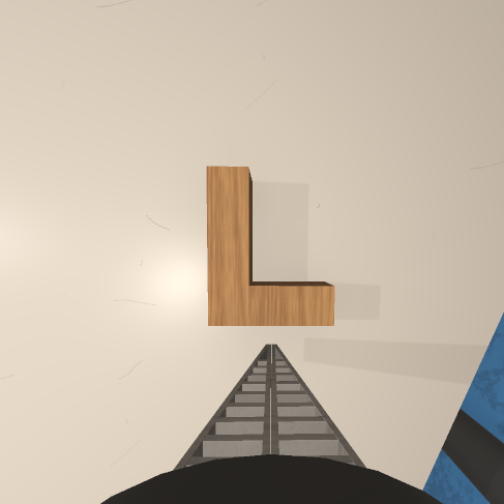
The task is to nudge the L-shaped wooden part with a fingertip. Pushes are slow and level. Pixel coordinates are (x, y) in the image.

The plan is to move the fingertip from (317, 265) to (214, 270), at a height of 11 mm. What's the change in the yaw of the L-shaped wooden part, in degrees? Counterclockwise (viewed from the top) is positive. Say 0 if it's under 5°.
0
